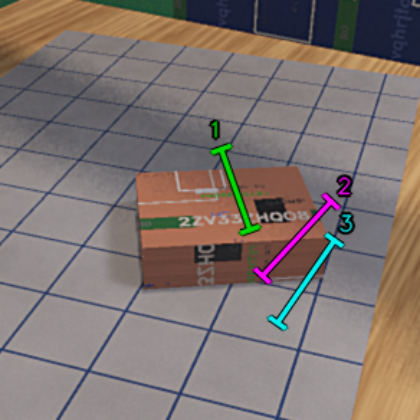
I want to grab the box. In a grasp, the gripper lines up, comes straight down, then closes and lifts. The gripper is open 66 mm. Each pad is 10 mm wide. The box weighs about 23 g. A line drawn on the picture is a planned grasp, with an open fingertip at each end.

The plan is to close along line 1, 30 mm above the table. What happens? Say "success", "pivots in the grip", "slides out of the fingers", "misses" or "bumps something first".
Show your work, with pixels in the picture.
Open fingertips: [221, 149] and [249, 229]
Way in: clear.
Between the pads: nothing. They close 9 mm short of it.
Answer: misses
